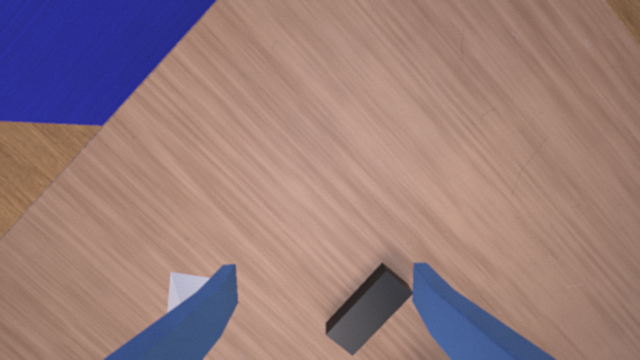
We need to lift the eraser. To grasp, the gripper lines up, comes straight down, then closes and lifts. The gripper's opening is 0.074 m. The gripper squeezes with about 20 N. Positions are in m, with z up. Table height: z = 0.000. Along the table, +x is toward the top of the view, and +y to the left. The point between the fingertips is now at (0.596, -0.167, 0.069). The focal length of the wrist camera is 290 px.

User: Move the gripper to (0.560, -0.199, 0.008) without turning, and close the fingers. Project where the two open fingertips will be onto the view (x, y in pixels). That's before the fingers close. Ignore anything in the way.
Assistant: (315, 289) and (430, 288)

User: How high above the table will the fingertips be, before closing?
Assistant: 0.008 m

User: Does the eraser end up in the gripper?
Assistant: Yes.

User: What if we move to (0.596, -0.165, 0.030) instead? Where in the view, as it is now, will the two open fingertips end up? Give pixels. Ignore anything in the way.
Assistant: (253, 248) and (387, 247)

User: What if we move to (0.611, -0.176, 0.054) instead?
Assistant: (264, 237) and (424, 235)

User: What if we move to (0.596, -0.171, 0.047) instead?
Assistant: (257, 260) and (406, 258)
